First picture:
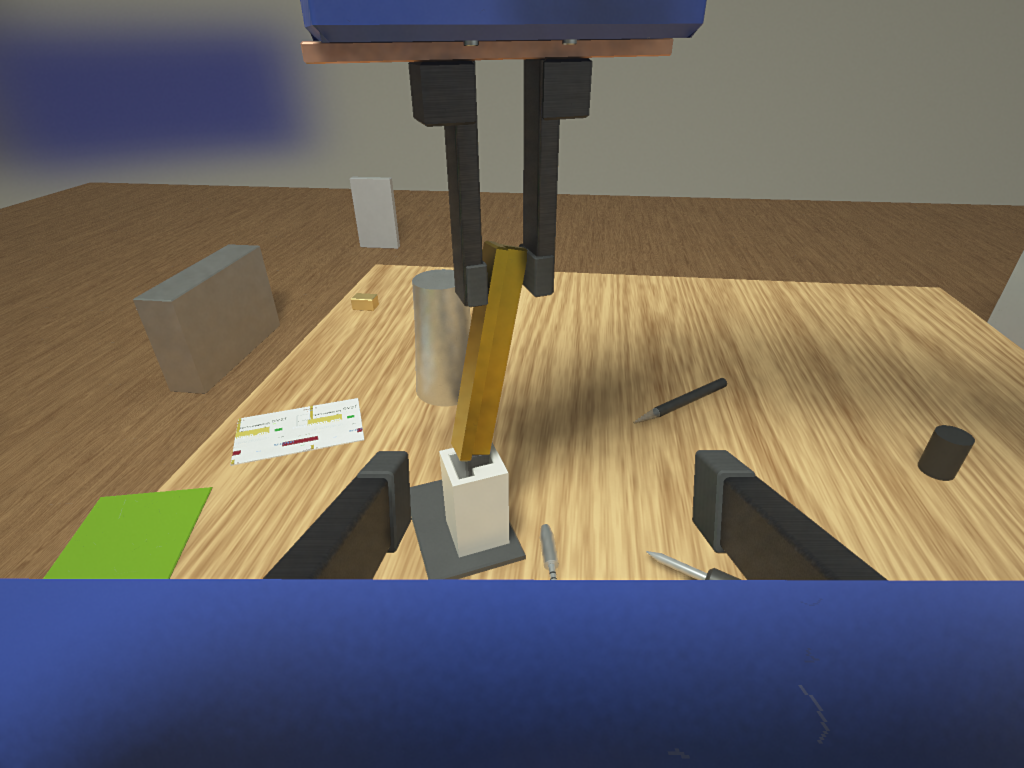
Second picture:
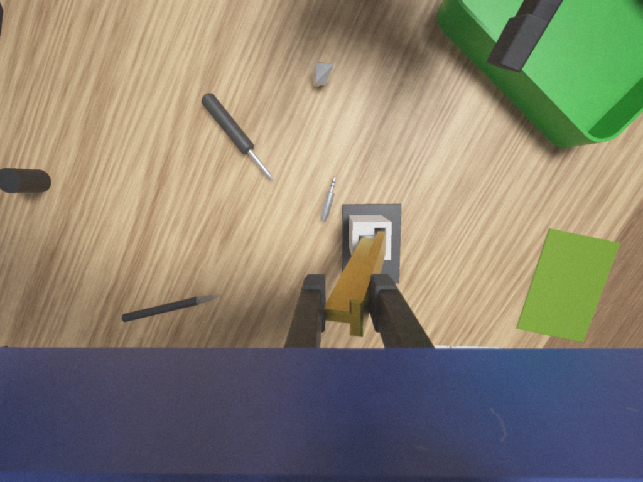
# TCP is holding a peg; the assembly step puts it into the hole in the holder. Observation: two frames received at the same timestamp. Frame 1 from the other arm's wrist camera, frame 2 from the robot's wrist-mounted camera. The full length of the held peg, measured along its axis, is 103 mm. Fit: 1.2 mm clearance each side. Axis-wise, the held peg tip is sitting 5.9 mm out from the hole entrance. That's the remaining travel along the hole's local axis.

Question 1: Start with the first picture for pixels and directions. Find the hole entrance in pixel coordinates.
(472, 461)
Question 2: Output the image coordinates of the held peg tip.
(471, 453)
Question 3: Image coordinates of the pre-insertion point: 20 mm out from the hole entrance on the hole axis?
(470, 430)
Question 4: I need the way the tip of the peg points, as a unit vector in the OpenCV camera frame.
[-0.18, 0.92, 0.34]
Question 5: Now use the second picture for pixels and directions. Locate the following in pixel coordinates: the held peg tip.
(373, 242)
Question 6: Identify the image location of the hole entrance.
(371, 241)
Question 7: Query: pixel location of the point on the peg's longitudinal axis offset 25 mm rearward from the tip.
(368, 254)
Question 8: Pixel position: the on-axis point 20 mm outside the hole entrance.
(375, 246)
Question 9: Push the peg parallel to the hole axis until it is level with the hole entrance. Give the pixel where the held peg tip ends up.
(372, 240)
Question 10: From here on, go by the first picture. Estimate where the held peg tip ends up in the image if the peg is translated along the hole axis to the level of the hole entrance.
(472, 462)
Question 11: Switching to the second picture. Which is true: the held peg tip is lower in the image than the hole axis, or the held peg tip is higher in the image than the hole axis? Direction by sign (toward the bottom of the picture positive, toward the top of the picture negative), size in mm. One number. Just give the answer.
-0.5
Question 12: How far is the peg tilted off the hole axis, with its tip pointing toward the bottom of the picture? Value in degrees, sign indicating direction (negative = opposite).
-8
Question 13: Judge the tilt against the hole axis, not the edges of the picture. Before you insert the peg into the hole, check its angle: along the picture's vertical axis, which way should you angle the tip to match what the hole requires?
Down
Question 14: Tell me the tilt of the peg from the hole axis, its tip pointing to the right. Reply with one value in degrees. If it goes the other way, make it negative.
+14
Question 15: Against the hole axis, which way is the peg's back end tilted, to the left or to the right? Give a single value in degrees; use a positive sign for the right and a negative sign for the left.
-14
